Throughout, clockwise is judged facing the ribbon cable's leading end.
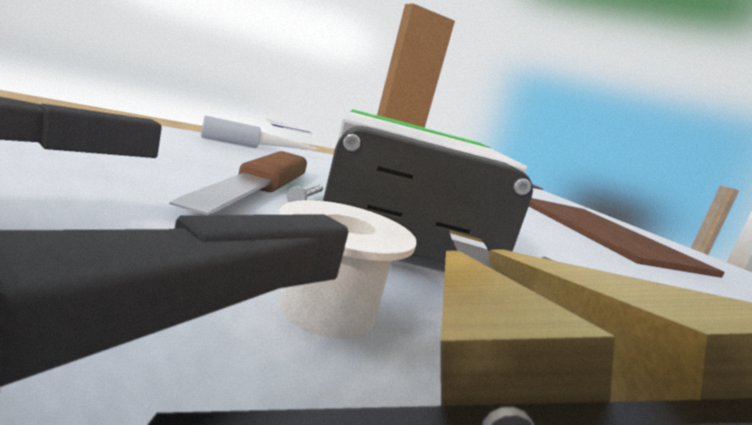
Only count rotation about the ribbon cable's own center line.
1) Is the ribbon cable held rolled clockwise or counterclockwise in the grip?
counterclockwise
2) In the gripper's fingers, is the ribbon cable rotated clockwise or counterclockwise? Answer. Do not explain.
counterclockwise
